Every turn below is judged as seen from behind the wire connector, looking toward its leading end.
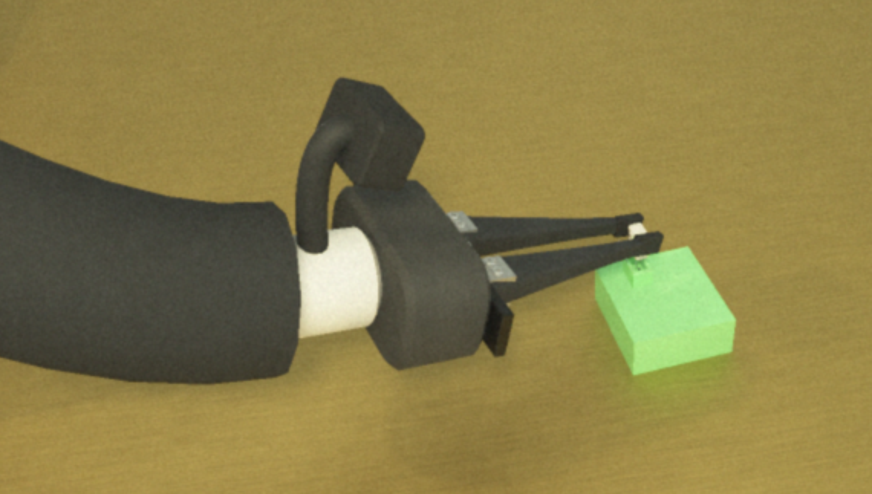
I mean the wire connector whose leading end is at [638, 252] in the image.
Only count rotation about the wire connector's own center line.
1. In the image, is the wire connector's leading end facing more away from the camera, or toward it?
away
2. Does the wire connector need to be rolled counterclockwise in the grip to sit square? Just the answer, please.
yes
